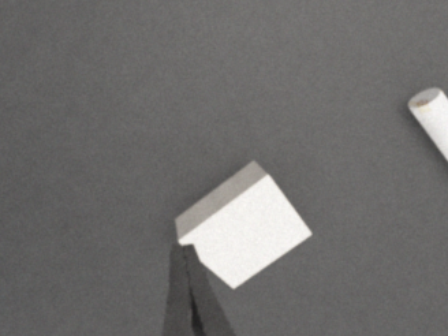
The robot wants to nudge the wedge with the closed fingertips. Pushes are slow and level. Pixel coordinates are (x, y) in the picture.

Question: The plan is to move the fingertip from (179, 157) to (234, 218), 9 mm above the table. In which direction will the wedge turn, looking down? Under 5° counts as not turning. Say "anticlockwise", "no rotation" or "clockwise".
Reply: no rotation
